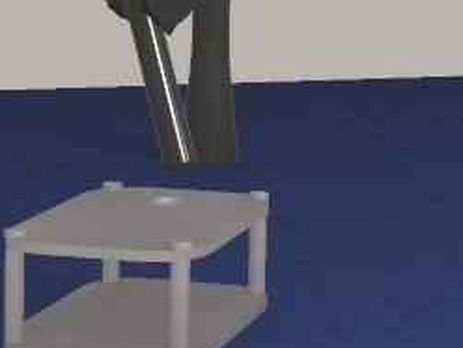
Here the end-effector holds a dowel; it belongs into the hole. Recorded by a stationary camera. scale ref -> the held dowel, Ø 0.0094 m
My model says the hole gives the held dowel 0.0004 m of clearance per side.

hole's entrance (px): (169, 201)
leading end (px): (182, 170)
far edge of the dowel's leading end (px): (183, 172)
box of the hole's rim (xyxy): [152, 198, 187, 205]
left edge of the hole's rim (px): (152, 201)
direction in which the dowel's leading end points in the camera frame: [0.28, 0.92, -0.27]
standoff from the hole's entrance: 8.8 mm
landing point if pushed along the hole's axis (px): (181, 200)

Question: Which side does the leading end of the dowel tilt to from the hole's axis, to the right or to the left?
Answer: right

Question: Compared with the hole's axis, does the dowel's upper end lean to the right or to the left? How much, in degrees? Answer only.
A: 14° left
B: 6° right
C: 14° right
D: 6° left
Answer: A

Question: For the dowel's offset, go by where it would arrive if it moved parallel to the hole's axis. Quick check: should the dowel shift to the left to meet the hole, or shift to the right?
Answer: It should shift to the left.

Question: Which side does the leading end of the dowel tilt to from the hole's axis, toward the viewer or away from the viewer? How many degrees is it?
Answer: toward, 22°

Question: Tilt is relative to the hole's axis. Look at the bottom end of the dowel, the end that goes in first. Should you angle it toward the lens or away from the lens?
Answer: away

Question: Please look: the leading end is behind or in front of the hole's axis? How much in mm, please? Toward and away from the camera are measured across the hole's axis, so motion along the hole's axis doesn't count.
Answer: Hard to tell from this view: probably between 7.0 mm in front and 5.0 mm behind. I'd look again from closer, or from another side.
